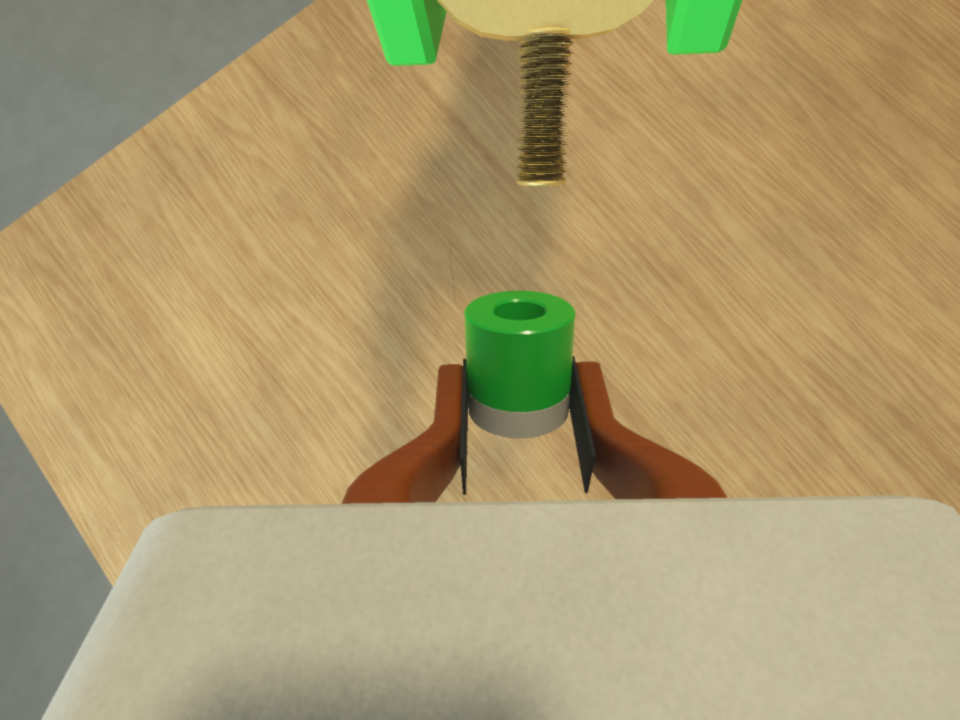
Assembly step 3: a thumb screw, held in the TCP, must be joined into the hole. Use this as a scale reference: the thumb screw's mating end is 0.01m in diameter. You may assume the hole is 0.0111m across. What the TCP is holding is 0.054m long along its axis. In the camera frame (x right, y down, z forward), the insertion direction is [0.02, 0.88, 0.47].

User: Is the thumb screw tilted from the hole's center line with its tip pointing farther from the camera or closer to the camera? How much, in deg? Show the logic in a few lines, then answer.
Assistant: If it were straight, the thumb screw would be seen about 81° from end-on
It's seen about 83° from end-on
Its back end leans 83 - 81 = 2° farther from the camera, so its tip points closer to the camera
Answer: closer, 2°

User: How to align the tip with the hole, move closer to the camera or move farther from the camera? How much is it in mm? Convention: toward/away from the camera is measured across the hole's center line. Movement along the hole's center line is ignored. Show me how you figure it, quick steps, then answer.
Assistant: Tip at (541, 183), hole at (519, 309)
Gap along the axis ≈ 25.1 mm
Pushed straight in, it lands at (537, 303)
Its miss has a component of 5.6 px farther from the camera
Scale that way ≈ 1.73 px/mm
Offset = 5.6 / 1.73 = 3.2 mm
Answer: closer, 3.2 mm

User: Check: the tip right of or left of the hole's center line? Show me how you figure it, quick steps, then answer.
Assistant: Tip at (541, 183), hole at (519, 309)
Gap along the axis ≈ 25.1 mm
Pushed straight in, it lands at (537, 303)
Its miss has a component of 17.8 px right
Scale that way ≈ 4.65 px/mm
Offset = 17.8 / 4.65 = 3.8 mm
Answer: right
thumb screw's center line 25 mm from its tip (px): (545, 31)
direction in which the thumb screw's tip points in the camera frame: [0.02, 0.90, 0.44]
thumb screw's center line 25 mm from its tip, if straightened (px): (545, 30)
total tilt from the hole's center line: 2°
